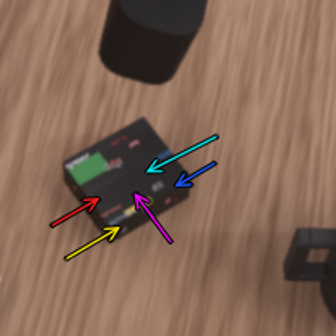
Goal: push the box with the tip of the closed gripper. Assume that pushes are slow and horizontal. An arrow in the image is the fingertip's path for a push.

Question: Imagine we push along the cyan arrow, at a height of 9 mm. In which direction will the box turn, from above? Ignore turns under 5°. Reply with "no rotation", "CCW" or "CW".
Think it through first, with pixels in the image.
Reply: The push goes from (216, 136) to (147, 171).
In the image, it goes mostly left.
The center of mass is at (126, 180).
The push's line passes through the center of mass.
Pushing left, through the center of mass, slides it with almost no turn.
Answer: no rotation
